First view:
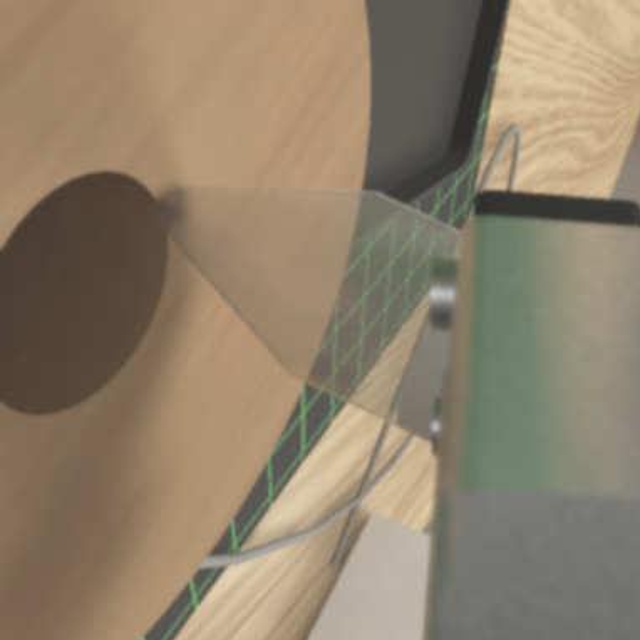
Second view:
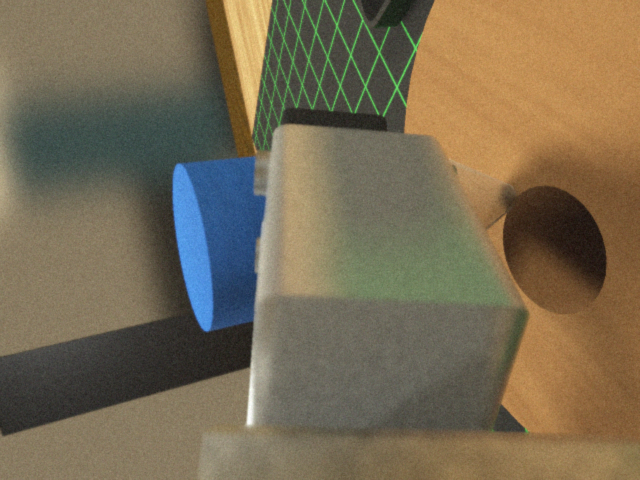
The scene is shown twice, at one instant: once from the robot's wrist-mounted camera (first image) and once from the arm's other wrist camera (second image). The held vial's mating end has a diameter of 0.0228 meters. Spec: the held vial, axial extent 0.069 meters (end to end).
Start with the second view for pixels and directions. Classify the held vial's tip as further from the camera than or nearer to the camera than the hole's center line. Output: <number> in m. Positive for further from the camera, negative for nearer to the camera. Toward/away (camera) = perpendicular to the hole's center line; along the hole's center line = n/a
+0.0076

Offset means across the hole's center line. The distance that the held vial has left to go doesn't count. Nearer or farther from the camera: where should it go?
nearer

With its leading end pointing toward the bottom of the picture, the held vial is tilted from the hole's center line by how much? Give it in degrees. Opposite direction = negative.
+1

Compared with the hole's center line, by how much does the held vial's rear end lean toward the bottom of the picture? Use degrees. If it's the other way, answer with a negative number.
-1

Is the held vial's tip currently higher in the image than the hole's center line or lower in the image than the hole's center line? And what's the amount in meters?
0.0129 m higher

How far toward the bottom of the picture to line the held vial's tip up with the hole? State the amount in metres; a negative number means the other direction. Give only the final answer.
+0.0129

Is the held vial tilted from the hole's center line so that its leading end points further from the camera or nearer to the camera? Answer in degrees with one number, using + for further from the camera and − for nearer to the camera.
+5

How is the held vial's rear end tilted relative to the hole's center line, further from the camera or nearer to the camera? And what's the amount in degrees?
5° nearer

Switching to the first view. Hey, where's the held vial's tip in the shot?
(176, 208)

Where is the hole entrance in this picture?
(85, 296)

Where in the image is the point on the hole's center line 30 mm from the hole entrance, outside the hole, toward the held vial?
(350, 405)

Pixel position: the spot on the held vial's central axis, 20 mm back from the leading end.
(334, 284)

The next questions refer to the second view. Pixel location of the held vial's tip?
(506, 196)

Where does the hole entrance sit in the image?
(548, 250)

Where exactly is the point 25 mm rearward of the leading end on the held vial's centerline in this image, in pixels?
(412, 212)

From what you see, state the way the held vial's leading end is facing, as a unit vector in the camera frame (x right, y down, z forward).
[0.90, -0.16, 0.40]

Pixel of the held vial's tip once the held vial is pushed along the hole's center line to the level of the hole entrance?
(508, 196)

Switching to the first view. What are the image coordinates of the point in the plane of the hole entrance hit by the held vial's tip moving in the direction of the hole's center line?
(173, 206)
